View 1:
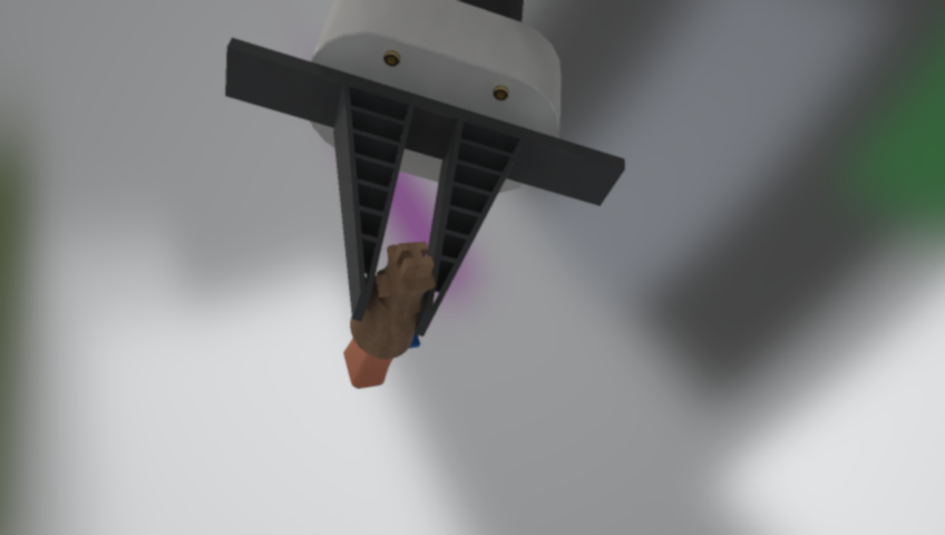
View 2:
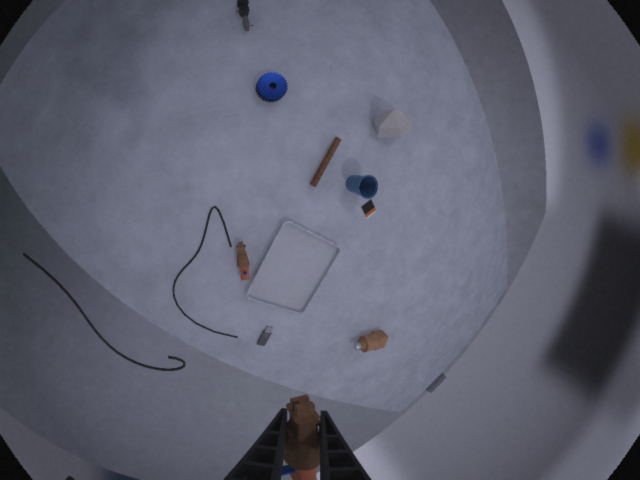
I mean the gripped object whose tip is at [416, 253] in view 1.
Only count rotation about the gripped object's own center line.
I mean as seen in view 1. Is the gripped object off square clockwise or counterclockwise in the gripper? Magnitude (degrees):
counterclockwise, 25 degrees

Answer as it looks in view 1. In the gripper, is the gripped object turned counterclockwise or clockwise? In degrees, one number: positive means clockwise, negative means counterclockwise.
-25

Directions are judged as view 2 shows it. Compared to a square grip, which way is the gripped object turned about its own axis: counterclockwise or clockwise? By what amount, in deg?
counterclockwise, 25 degrees
